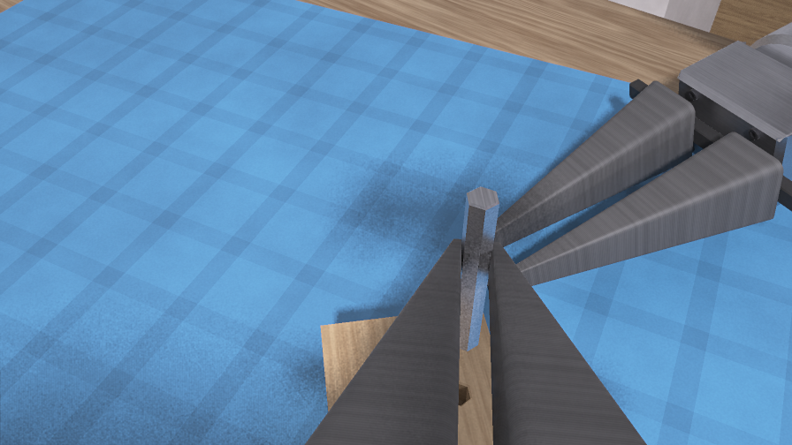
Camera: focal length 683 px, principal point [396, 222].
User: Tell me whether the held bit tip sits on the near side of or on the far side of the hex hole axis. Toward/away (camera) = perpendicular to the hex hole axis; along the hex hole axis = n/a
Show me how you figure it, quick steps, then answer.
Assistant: Tip at [464, 340], hex hole at [458, 393]
Gap along the axis ≈ 26.7 mm
Pushed straight in, it lands at [458, 389]
Its miss has a component of 3.8 px to the far side
Scale that way ≈ 2.78 px/mm
Offset = 3.8 / 2.78 = 1.4 mm
Answer: far side
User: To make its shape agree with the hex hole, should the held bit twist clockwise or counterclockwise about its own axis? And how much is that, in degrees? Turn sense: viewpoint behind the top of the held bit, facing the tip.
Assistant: 5° counterclockwise
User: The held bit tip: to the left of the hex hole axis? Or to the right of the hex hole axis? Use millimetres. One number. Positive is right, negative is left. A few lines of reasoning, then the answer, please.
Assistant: Tip at [464, 340], hex hole at [458, 393]
Gap along the axis ≈ 26.7 mm
Pushed straight in, it lands at [458, 389]
Its miss has a component of 0.4 px right
Scale that way ≈ 3.19 px/mm
Offset = 0.4 / 3.19 = 0.1 mm
Answer: +0.1
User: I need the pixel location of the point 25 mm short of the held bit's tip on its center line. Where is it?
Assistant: [471, 285]
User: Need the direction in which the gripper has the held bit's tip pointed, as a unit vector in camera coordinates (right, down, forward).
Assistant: [0.00, 0.70, 0.71]
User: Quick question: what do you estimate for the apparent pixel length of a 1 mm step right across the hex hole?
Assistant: 3.2
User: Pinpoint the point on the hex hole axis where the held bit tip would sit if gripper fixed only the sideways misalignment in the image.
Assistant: [464, 344]
